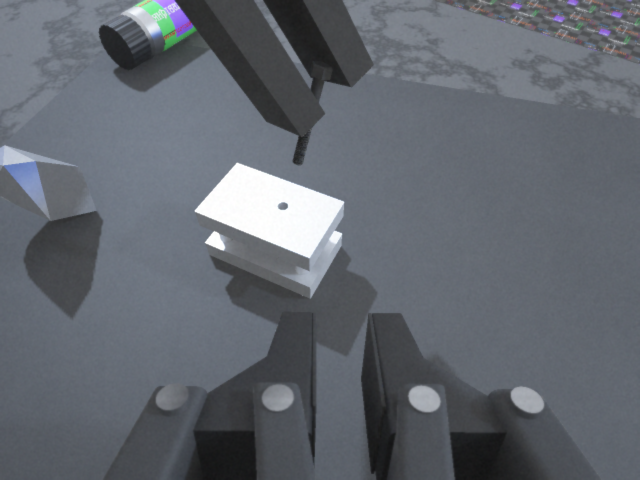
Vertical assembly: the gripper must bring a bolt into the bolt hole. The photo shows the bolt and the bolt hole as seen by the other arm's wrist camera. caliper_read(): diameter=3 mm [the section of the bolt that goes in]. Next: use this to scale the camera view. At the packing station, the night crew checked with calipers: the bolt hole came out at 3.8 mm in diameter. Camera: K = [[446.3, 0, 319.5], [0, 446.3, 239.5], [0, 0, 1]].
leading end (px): [297, 162]
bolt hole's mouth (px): [282, 206]
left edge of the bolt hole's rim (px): [277, 206]
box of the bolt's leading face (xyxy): [292, 160, 302, 165]
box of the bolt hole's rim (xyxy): [277, 201, 288, 210]
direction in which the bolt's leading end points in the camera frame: [-0.25, 0.78, 0.57]
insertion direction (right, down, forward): [0.00, 0.61, 0.79]
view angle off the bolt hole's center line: 42 deg
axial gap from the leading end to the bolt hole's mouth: 25 mm
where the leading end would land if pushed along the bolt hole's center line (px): [300, 221]
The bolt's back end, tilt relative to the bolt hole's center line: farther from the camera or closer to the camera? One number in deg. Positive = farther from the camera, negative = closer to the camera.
+15
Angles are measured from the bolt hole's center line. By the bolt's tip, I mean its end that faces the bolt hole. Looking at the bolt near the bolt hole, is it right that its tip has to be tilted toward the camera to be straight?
No
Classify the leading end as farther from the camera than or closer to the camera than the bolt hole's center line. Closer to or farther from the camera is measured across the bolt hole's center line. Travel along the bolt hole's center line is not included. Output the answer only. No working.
closer
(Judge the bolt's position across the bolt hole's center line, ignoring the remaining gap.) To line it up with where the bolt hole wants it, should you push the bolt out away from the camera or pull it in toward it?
Push out
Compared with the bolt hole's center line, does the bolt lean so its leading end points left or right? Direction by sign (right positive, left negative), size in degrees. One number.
-16
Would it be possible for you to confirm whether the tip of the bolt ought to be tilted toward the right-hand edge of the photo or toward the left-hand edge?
It ought to be tilted toward the right-hand edge.
